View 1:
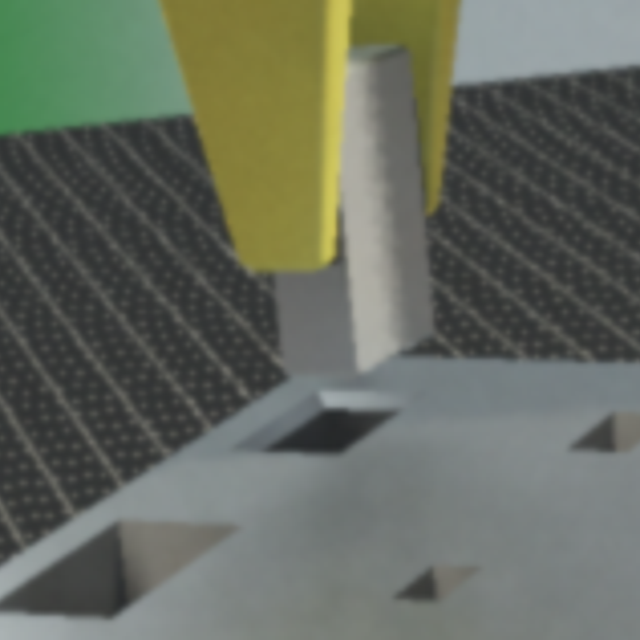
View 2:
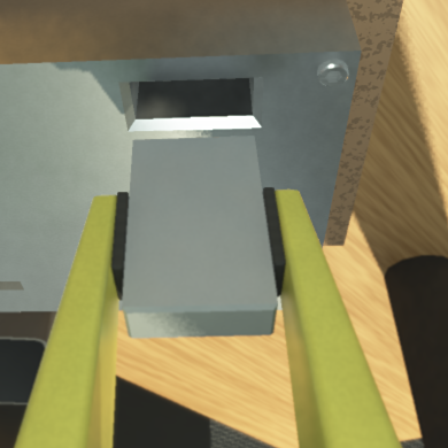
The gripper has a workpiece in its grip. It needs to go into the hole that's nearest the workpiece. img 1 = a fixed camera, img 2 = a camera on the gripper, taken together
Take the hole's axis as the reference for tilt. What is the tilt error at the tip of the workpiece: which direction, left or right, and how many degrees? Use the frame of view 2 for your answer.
Left, 2°
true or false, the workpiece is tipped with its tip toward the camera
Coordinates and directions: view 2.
false
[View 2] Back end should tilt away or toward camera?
away
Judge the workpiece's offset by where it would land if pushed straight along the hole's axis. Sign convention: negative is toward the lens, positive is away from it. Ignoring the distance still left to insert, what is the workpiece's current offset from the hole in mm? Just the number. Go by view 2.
6
